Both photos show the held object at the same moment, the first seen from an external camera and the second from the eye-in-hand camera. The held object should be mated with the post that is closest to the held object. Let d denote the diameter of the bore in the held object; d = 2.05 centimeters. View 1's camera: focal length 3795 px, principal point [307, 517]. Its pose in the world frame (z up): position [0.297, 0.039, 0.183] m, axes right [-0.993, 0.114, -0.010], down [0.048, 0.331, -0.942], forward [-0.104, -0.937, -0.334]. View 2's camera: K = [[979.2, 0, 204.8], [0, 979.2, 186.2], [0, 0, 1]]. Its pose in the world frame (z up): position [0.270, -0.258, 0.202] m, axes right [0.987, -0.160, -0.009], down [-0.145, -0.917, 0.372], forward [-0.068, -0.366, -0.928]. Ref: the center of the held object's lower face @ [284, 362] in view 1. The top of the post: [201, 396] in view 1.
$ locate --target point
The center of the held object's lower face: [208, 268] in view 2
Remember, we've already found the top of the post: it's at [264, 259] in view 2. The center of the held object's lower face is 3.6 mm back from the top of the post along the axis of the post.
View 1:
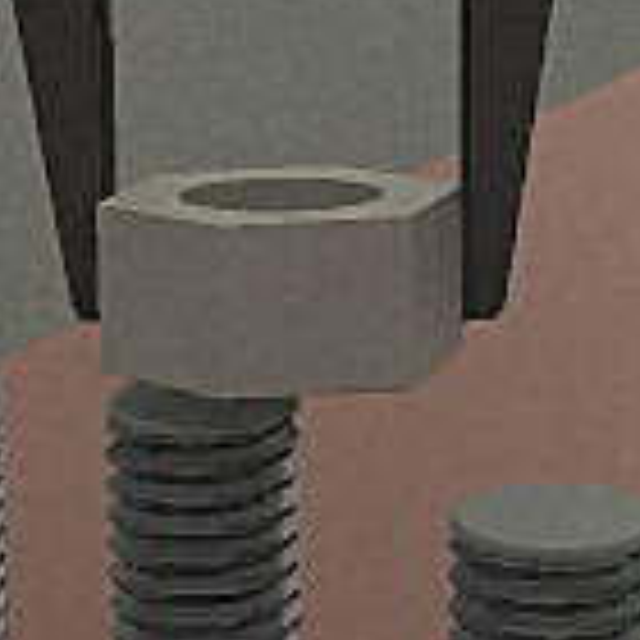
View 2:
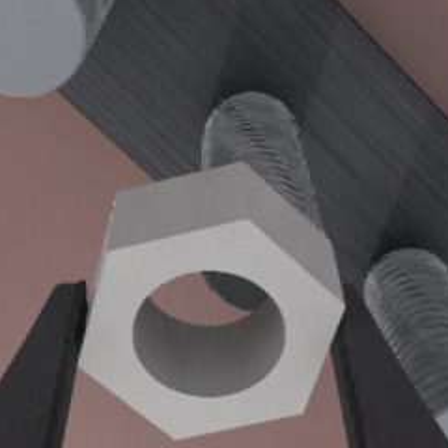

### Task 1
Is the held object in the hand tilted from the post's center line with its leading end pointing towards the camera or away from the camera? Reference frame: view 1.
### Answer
towards
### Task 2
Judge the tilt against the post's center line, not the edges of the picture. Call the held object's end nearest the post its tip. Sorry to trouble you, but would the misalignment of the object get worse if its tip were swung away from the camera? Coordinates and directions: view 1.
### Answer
No
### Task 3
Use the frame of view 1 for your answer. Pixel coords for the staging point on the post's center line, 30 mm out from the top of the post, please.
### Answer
[195, 104]
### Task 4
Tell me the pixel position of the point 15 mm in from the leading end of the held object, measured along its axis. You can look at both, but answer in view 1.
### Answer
[281, 214]
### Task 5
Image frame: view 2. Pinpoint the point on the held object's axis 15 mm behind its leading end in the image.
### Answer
[209, 327]
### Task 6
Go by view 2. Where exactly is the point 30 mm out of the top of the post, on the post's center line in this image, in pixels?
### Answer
[275, 366]
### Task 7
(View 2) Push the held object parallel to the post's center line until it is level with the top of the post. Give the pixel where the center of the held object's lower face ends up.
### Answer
[208, 258]
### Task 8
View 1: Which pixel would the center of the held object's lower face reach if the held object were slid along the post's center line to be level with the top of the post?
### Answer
[284, 397]
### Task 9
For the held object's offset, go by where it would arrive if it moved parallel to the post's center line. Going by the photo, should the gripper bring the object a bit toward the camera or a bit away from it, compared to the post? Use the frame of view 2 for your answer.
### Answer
A bit away from the camera, 0.7 mm.
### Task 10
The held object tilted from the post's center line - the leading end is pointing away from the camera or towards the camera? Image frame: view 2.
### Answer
towards
